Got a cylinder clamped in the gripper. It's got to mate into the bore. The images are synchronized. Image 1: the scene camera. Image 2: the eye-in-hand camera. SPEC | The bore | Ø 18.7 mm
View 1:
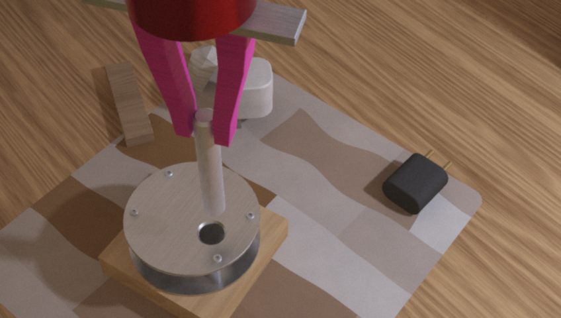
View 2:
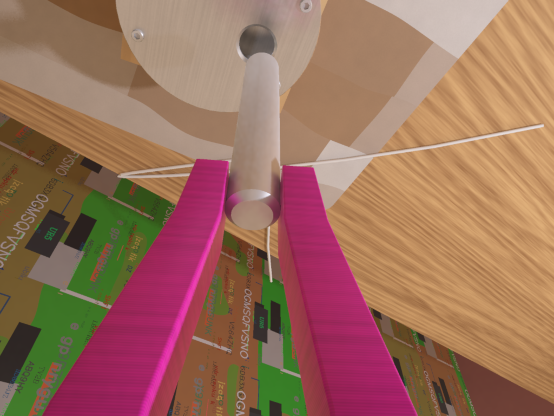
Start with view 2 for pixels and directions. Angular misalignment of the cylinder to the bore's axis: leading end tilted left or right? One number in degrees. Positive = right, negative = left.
0
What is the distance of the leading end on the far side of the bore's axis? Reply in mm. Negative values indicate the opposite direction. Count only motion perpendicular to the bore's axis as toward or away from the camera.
-1.0
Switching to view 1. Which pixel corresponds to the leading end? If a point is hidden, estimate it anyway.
(214, 208)
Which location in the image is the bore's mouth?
(211, 232)
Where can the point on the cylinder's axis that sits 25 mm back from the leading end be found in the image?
(212, 187)
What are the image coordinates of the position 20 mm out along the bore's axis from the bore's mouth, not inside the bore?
(209, 217)
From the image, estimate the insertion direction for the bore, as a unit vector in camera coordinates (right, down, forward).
[-0.02, 0.63, 0.78]
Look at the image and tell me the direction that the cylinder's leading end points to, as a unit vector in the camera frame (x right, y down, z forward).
[-0.01, 0.62, 0.79]
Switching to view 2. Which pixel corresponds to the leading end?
(262, 67)
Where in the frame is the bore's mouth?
(256, 45)
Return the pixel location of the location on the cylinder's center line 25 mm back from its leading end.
(260, 92)
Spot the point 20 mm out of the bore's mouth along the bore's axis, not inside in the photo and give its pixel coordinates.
(255, 60)
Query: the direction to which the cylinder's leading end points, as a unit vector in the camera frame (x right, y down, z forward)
[0.00, -0.68, 0.73]
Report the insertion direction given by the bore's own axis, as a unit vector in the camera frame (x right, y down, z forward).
[-0.01, -0.67, 0.74]
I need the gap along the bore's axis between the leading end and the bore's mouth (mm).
30.2 mm
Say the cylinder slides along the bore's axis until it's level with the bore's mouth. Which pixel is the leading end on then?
(263, 44)
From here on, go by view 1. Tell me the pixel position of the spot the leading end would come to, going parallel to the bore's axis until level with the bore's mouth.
(216, 232)
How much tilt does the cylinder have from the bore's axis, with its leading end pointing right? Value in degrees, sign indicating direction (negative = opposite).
0
